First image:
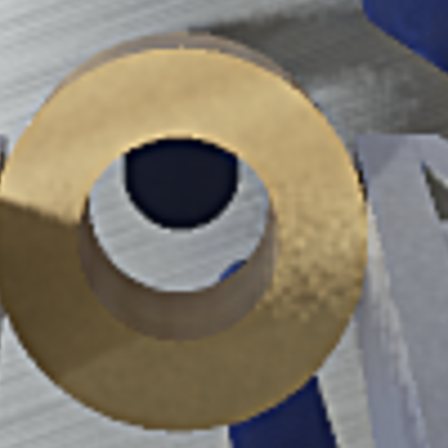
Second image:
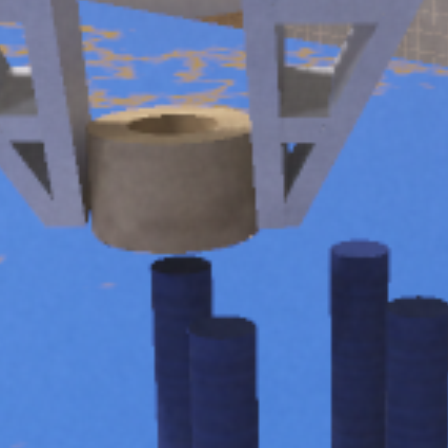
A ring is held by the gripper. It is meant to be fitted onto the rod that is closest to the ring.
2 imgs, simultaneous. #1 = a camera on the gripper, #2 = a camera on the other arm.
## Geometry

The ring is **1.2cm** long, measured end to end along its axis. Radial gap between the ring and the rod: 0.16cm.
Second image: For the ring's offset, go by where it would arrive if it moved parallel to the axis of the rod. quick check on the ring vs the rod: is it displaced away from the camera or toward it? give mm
toward the camera, 1 mm
